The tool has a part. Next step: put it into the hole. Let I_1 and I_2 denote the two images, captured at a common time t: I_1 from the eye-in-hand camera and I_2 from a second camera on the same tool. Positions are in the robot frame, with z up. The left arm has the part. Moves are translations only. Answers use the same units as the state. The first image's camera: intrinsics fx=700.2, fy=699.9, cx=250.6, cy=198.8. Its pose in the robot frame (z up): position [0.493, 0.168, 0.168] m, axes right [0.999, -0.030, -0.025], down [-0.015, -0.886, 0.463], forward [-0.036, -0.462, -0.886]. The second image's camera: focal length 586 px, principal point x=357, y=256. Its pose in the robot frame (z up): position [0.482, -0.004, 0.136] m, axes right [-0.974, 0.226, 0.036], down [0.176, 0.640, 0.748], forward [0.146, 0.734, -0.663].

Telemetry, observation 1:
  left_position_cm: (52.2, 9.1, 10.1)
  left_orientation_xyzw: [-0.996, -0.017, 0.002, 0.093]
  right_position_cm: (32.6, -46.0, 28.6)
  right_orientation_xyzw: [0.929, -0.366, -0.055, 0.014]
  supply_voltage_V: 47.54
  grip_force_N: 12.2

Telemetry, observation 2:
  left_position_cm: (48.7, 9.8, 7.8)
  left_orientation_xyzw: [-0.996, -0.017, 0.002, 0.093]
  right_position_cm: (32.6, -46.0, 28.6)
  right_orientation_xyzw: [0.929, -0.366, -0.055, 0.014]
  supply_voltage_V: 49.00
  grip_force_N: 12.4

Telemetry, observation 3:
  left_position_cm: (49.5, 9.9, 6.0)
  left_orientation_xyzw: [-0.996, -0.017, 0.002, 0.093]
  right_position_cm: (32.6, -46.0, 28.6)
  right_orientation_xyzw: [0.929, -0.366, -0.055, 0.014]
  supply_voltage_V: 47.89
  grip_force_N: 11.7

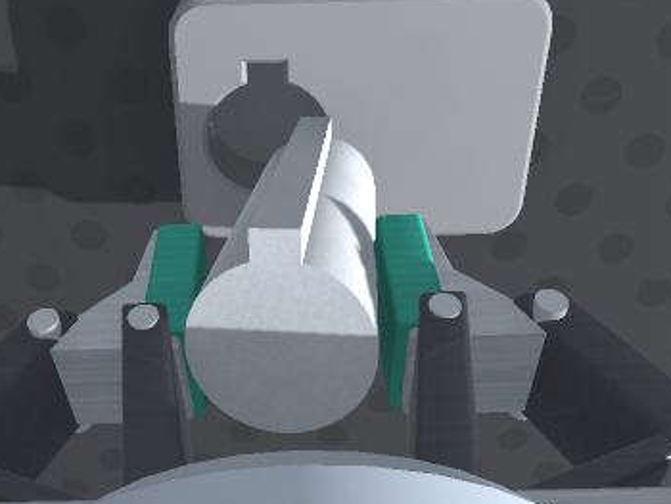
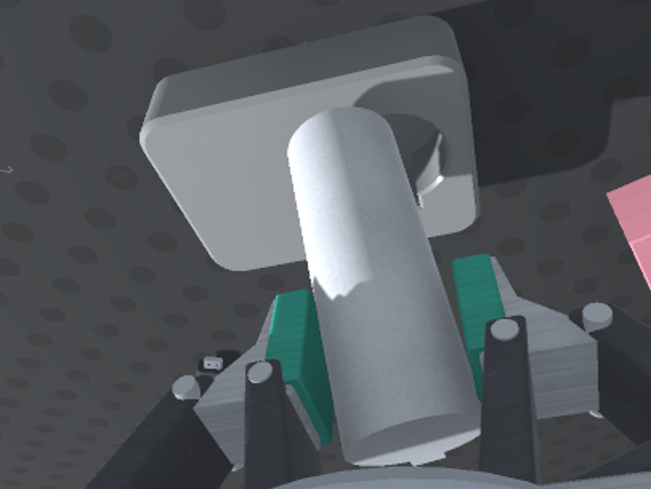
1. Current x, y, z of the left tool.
(49.5, 9.9, 6.0)

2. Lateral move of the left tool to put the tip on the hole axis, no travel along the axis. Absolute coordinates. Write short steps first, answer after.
Now at (49.5, 9.9, 6.0)
Move by (-1.2, 1.2, 0.0)
x: 49.5 - 1.2 = 48.3
y: 9.9 + 1.2 = 11.1
z: 6.0 + 0.0 = 6.0
Final answer: (48.3, 11.1, 6.0)

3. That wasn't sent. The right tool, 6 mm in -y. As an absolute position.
(32.6, -46.6, 28.6)
